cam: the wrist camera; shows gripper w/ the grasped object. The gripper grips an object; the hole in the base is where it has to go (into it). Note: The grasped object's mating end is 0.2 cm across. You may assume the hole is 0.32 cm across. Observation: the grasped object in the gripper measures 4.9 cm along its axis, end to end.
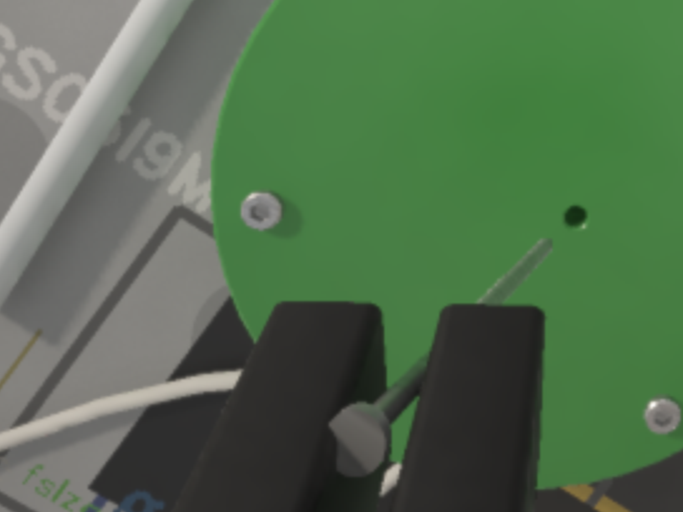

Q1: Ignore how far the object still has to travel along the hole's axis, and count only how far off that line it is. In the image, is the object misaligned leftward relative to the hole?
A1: Yes
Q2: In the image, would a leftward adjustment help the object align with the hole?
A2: No
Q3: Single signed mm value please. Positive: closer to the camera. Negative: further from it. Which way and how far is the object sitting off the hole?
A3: 3.0
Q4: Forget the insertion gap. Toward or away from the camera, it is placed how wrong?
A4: Too much toward the camera
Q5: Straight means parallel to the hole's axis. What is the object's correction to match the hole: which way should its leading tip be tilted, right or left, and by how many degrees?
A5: Left, 12.6 degrees
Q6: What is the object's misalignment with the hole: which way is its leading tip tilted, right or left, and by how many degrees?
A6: Right, 12.6 degrees
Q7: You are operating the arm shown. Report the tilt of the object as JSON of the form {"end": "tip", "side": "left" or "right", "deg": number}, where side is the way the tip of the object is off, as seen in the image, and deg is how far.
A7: {"end": "tip", "side": "right", "deg": 12.6}
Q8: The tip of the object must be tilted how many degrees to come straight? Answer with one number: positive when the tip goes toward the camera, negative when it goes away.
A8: +7.1°
